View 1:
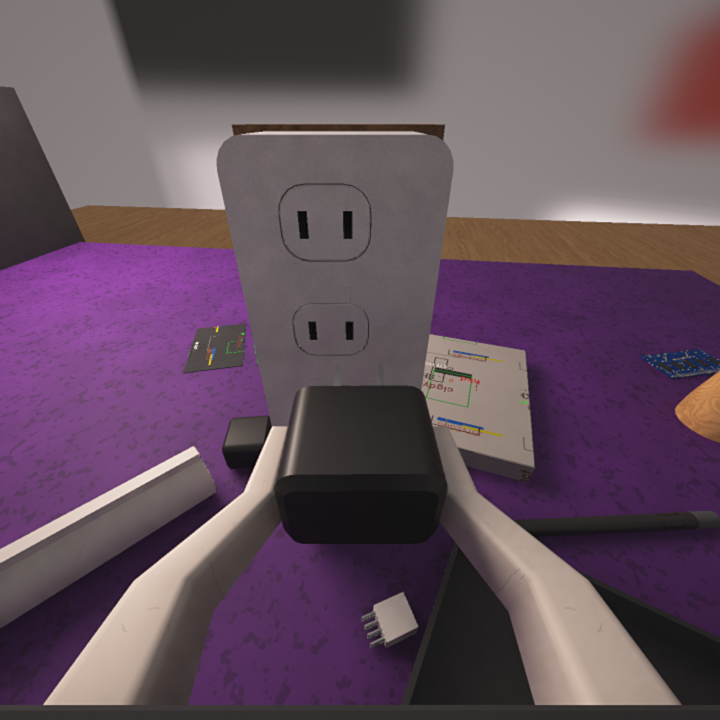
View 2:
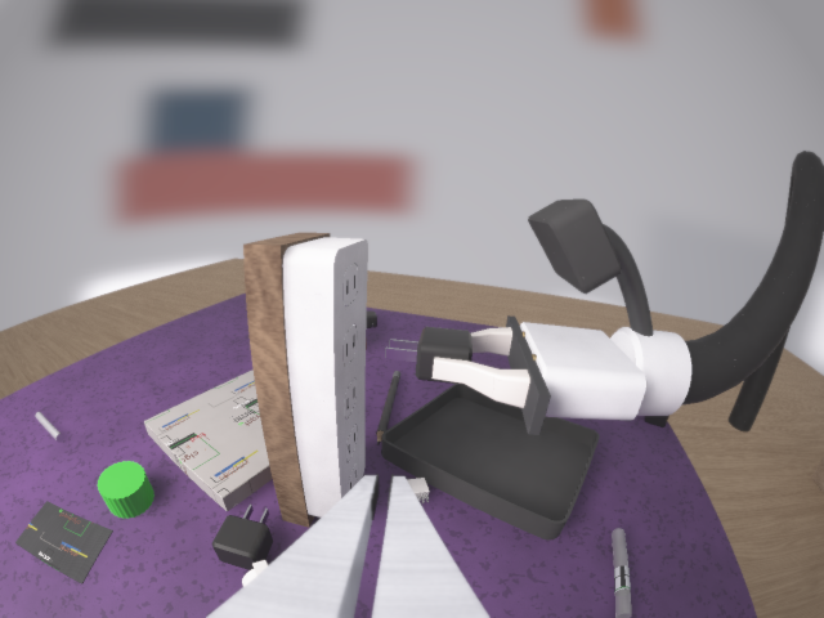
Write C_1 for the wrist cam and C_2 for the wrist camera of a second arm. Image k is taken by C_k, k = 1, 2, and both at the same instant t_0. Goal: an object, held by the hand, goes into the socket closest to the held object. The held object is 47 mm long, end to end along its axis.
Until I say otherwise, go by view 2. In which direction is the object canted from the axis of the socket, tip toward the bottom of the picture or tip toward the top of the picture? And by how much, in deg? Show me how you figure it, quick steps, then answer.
Tip at (387, 348)
30 mm back along its center line: (439, 353)
If it were straight, that would be at (439, 354)
The difference has a component of 0.4 px toward the top of the picture
At about 1.77 px/mm, that's 0.4 / 1.77 = 0.2 mm
Its rear end leans asin(0.2 / 30) = 0° that way
So: 0°
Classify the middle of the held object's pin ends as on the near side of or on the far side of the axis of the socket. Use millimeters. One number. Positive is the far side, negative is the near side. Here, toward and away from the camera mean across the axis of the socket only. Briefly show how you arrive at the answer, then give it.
View 2: tip at (387, 348), socket at (350, 345)
View 1: tip at (359, 372), socket at (331, 330)
Let g be the gap along the axis, d the offset away from view 2's camera, and s the offset downward in view 2
s ≈ -0.8 mm
In view 2 it looks 21.2 mm out along the axis: 0.96 g + 0.27 d = 21.2
In view 1 it looks 10.1 mm across the axis (right is positive): 0.97 d - 0.26 s = 10.1
Solving: g = 19.2 mm, d = 10.2 mm
So: +10.2
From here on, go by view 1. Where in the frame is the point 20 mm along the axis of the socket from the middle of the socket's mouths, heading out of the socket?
(326, 364)
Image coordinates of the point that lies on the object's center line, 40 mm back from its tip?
(360, 486)
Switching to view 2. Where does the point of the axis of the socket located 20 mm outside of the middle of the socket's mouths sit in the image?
(385, 349)
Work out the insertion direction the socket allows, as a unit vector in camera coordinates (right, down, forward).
[-0.99, -0.10, 0.12]
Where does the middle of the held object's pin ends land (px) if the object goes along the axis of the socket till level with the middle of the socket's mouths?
(355, 344)
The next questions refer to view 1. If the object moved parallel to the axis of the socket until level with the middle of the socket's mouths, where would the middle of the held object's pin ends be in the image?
(359, 339)
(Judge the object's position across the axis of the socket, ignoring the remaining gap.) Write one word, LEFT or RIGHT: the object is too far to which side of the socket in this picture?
RIGHT
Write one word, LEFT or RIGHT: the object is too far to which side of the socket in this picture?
RIGHT
